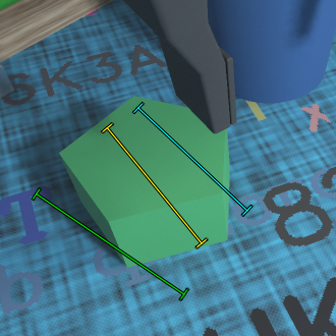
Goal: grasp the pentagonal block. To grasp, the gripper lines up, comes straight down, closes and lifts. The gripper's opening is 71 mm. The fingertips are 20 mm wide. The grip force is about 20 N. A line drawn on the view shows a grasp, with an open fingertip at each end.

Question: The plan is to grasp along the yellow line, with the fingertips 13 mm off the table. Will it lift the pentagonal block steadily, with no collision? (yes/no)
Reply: yes
